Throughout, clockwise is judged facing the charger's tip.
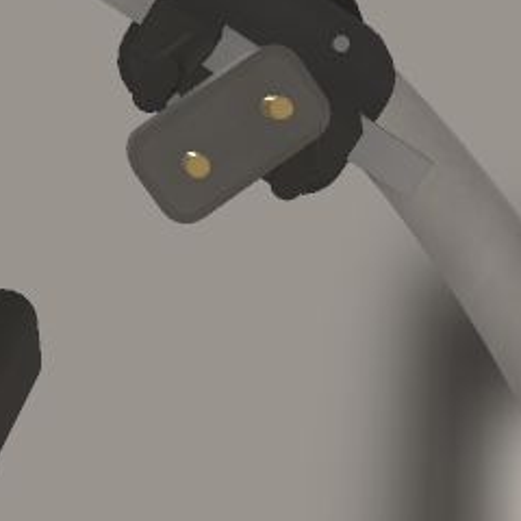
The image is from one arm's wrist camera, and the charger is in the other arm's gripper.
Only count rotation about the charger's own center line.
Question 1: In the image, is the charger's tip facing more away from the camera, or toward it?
toward
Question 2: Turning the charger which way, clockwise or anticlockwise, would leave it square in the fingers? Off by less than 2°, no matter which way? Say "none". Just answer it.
anticlockwise
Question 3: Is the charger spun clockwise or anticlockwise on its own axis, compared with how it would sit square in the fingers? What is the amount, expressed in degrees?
clockwise, 22°
